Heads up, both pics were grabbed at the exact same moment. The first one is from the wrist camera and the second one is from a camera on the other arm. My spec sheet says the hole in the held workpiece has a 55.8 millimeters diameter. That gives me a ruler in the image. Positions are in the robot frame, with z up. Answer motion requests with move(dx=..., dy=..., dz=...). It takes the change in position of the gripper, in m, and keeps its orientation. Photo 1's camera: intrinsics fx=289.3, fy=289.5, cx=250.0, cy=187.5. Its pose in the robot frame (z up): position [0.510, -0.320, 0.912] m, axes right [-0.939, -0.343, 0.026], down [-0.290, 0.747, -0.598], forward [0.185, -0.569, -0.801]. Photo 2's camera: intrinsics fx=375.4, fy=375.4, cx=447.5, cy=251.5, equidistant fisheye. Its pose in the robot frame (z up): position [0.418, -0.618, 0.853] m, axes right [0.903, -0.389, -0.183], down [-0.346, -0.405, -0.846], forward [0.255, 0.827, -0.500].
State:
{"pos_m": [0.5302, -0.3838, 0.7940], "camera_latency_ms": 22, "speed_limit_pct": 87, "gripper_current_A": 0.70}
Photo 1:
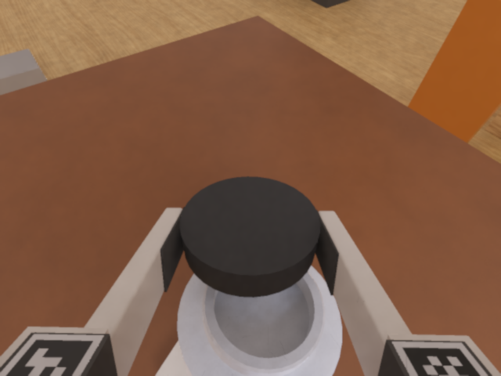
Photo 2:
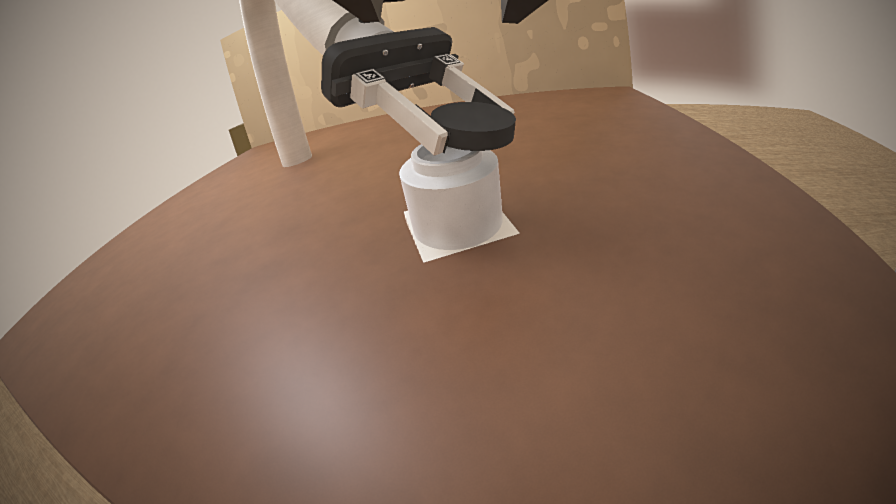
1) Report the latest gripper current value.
0.70 A
